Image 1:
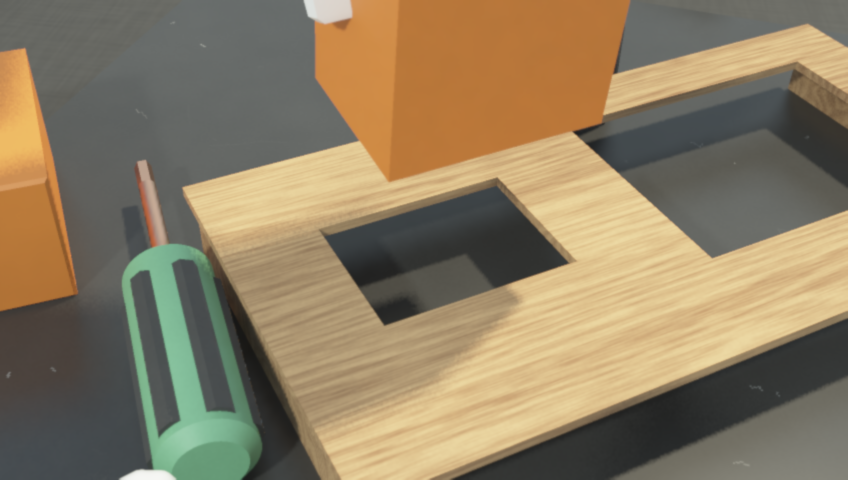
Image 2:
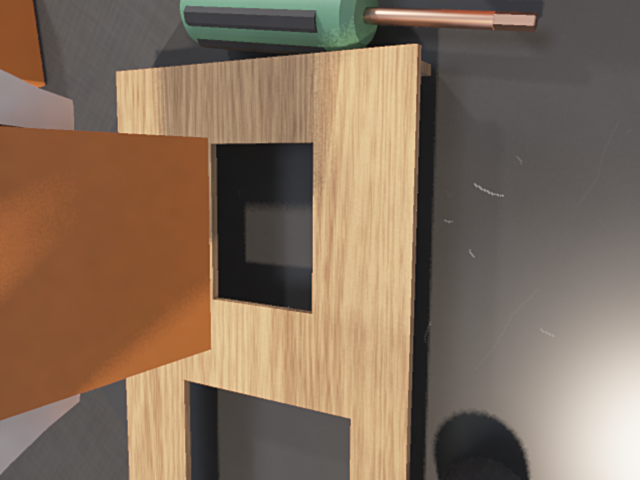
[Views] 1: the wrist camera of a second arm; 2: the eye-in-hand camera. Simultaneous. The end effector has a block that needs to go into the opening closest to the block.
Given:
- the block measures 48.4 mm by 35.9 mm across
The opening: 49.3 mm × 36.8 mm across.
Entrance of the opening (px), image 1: (445, 244)
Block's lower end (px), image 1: (456, 103)
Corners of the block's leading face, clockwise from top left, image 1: (321, 82), (511, 37), (594, 124), (390, 182)
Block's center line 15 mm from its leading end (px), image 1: (463, 42)
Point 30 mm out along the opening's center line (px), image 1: (450, 137)
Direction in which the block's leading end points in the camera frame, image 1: [-0.07, 0.71, 0.70]
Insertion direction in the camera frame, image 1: [-0.02, 0.77, 0.63]
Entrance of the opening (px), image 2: (259, 226)
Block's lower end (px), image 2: (159, 239)
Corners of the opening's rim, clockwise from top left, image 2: (210, 143), (313, 142), (312, 314), (212, 299)
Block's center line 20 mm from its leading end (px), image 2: (87, 248)
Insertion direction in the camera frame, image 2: [0.49, -0.10, 0.87]
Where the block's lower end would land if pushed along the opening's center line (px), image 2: (254, 225)
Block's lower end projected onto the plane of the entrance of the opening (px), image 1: (449, 249)

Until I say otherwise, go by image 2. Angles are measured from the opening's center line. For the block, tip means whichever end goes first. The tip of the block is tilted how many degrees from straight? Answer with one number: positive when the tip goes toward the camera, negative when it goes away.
+6°

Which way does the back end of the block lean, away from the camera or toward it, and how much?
Away from the camera, 6 degrees.

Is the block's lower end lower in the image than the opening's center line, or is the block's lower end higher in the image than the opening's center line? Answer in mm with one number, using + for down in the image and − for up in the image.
-0.4

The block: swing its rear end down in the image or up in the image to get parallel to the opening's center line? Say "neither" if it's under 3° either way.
neither

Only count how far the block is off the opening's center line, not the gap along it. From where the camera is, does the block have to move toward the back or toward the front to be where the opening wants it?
front

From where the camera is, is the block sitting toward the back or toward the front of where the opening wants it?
back

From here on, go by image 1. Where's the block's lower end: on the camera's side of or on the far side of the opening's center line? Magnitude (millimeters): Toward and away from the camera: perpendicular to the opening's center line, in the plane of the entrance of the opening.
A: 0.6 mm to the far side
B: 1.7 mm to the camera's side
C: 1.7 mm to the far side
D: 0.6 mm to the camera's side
B
